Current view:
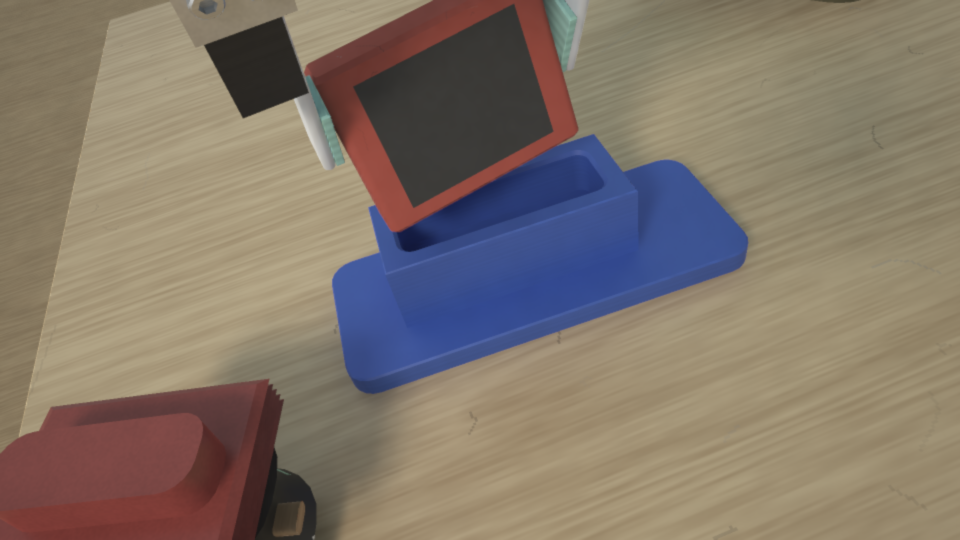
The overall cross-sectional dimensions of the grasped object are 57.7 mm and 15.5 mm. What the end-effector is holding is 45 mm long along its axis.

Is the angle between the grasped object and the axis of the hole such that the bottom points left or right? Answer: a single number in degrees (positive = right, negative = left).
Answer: +8
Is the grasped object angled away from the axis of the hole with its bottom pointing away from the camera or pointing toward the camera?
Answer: toward
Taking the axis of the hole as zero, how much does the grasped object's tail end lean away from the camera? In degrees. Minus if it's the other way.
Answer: +8
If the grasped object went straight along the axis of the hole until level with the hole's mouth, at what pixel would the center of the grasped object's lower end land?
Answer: (486, 205)
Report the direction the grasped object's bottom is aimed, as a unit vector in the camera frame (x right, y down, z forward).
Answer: [0.34, 0.73, 0.59]
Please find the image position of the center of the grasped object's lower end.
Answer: (479, 174)
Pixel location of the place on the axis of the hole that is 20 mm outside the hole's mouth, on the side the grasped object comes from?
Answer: (484, 141)
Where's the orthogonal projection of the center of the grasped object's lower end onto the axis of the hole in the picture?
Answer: (490, 167)
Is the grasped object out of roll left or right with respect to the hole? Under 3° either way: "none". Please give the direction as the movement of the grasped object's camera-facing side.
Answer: right
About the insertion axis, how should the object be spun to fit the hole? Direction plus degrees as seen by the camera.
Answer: CW 9°
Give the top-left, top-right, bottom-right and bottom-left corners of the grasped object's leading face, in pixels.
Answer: (384, 212), (554, 120), (576, 134), (397, 233)
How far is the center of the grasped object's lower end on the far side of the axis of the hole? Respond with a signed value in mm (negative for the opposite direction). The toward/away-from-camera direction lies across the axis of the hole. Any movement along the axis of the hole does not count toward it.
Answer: -1.9
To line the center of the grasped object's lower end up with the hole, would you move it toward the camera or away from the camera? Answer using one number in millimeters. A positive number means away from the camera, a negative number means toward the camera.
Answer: +1.9
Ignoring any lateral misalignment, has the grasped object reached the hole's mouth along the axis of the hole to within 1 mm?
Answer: no
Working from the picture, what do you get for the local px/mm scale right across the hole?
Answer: 3.5
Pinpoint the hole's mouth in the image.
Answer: (496, 198)
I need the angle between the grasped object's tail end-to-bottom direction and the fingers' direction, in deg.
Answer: 34
